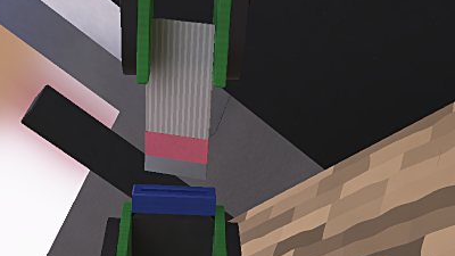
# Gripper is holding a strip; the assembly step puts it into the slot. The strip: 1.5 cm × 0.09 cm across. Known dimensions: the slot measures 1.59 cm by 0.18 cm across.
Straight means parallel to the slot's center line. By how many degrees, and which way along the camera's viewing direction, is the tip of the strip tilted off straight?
3° away from the camera

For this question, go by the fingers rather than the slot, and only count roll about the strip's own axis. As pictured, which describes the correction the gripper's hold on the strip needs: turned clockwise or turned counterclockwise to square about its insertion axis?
It needs to be turned counterclockwise.

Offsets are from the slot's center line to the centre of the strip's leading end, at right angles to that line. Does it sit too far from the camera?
No.

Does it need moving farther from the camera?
Yes.

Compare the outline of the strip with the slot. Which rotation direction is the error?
Clockwise

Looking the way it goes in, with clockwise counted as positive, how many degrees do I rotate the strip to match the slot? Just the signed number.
-15
